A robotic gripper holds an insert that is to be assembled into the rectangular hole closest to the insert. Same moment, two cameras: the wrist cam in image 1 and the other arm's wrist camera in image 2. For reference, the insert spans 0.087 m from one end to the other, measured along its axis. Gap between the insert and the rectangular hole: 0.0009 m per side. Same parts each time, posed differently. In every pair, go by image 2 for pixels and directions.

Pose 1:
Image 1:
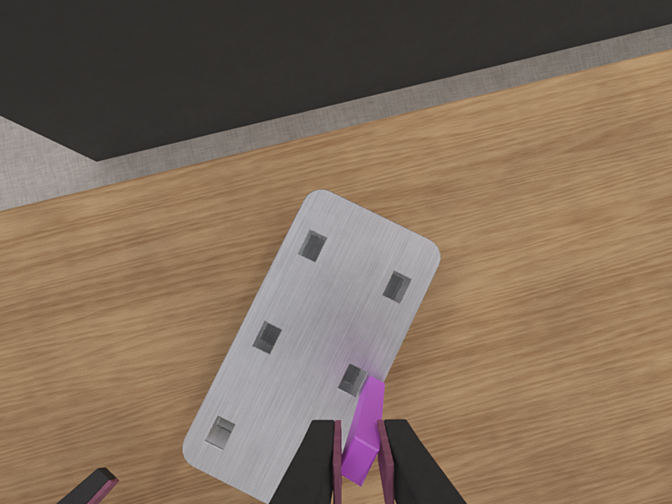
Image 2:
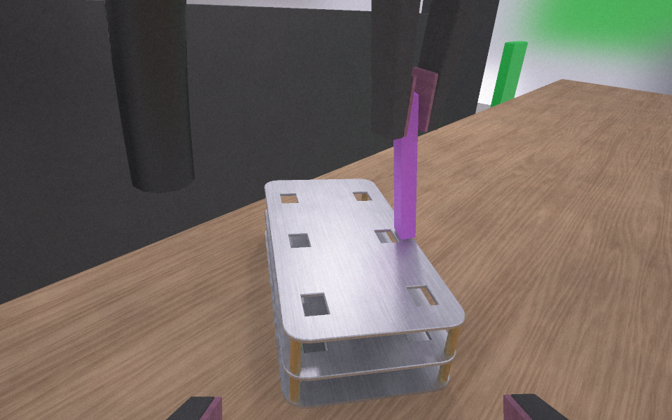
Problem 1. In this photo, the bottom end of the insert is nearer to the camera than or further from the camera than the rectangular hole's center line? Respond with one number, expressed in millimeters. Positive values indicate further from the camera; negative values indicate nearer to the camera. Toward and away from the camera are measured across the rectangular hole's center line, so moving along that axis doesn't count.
4.9
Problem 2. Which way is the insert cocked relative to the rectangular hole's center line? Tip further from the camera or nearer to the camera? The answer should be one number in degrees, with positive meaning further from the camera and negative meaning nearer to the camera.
6
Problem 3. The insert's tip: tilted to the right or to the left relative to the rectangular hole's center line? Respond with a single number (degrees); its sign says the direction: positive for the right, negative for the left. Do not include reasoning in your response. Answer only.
7
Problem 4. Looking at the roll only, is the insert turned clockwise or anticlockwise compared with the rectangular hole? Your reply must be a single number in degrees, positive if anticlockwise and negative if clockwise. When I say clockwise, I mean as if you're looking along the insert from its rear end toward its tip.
-1
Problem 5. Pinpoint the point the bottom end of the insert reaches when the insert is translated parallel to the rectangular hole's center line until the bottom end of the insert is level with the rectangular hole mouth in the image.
[404, 234]
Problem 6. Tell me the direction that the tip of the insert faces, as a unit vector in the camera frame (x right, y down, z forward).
[0.08, 0.86, 0.51]

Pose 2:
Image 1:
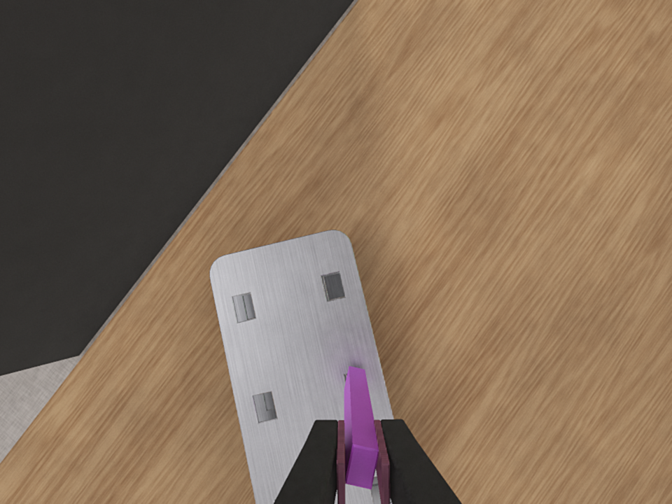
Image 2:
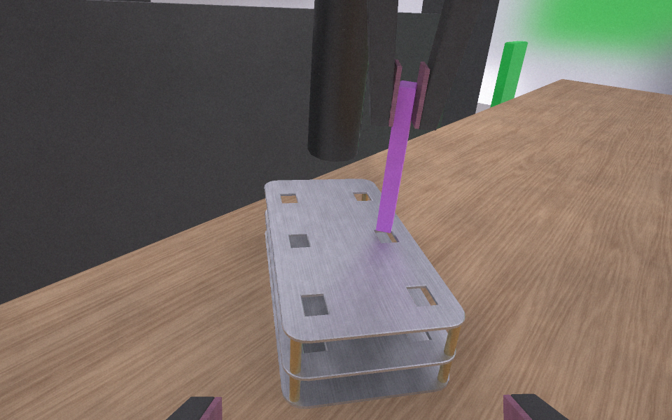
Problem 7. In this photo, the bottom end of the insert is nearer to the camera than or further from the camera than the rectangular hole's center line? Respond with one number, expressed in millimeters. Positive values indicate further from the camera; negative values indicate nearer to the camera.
4.6
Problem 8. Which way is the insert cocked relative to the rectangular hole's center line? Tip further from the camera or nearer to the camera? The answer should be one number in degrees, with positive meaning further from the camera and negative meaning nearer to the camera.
5
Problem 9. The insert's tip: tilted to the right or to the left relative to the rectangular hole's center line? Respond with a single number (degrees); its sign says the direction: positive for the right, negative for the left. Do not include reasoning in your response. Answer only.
-2
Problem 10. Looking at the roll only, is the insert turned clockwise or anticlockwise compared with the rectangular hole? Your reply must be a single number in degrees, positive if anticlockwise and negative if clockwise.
-25
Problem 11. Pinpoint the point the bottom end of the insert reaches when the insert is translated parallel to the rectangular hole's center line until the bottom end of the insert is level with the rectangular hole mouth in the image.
[383, 231]
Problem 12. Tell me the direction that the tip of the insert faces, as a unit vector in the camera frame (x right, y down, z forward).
[-0.08, 0.85, 0.52]

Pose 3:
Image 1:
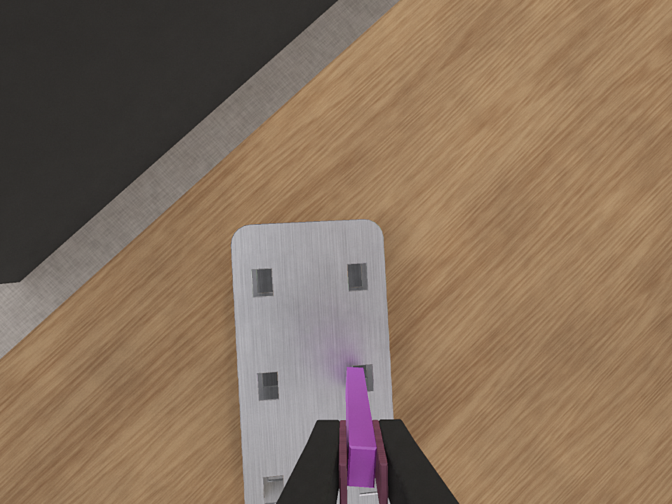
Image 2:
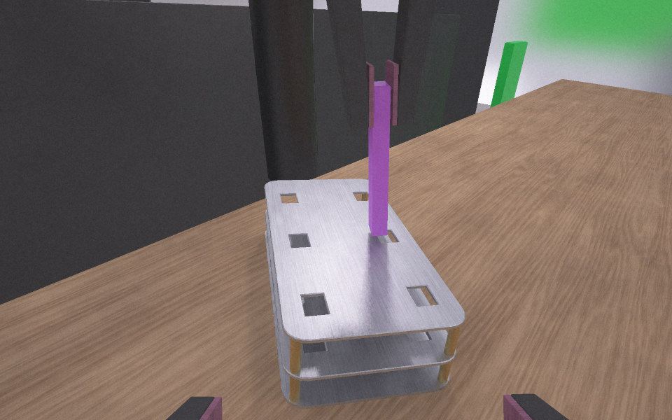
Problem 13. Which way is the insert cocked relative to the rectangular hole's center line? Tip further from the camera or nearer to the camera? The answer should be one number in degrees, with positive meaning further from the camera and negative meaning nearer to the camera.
2
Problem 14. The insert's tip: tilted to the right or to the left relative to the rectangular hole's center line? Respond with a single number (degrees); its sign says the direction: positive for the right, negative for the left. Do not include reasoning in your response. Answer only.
5
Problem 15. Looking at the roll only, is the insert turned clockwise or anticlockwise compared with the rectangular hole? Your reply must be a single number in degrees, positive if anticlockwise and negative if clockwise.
-7
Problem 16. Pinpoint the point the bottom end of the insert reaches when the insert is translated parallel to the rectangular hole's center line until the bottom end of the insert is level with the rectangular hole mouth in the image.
[377, 235]
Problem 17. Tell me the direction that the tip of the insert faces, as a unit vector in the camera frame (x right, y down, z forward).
[0.04, 0.88, 0.46]
